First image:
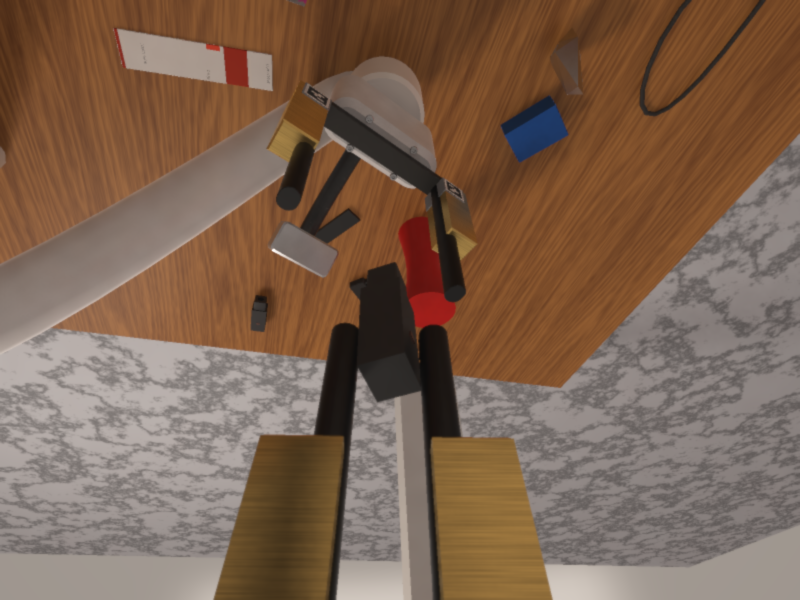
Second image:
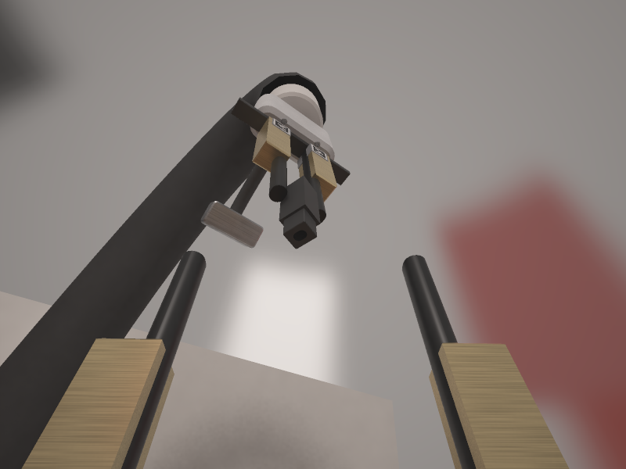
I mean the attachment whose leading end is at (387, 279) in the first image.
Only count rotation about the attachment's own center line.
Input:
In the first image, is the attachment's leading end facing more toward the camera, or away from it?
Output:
Away
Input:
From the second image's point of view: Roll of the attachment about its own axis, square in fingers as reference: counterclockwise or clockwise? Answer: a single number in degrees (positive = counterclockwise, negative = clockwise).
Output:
-20
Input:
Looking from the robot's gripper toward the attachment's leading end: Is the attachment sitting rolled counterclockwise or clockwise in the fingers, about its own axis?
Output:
Counterclockwise
